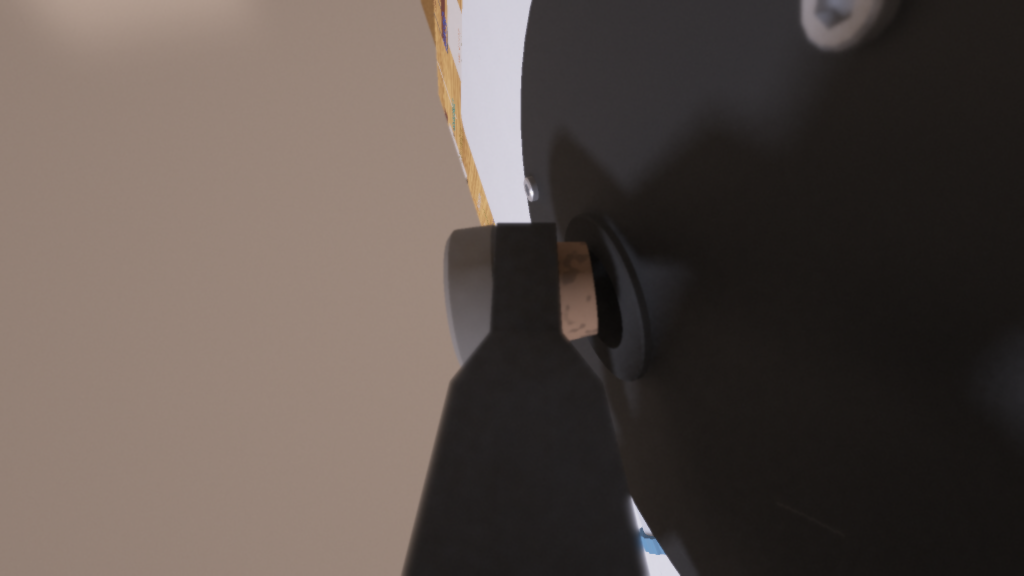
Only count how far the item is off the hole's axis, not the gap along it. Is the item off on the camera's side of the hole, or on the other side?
the camera's side

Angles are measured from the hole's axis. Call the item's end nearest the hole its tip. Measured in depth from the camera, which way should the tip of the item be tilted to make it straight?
Away from the camera

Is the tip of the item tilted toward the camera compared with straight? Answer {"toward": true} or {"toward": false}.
{"toward": true}

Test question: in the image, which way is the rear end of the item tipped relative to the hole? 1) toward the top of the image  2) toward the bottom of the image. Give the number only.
1

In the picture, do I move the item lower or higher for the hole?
Move it lower in the picture.

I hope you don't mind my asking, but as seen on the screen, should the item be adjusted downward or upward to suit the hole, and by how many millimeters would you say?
Downward, 2 mm
